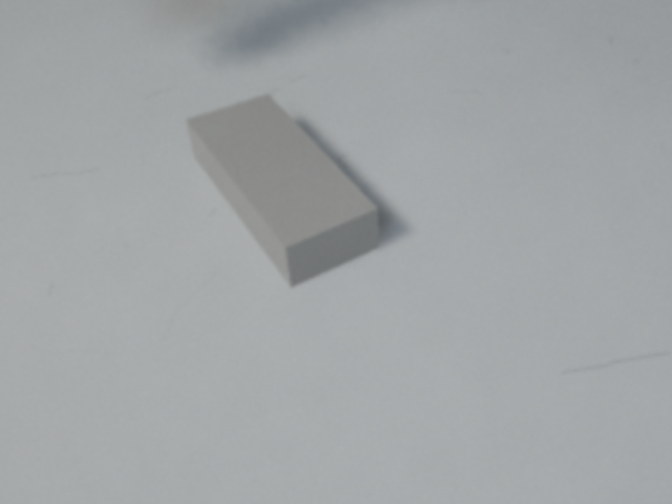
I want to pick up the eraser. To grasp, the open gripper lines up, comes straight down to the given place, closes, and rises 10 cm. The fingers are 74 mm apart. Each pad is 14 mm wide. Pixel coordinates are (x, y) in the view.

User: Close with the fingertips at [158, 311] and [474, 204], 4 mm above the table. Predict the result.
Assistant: It's held firmly, and lifts cleanly.
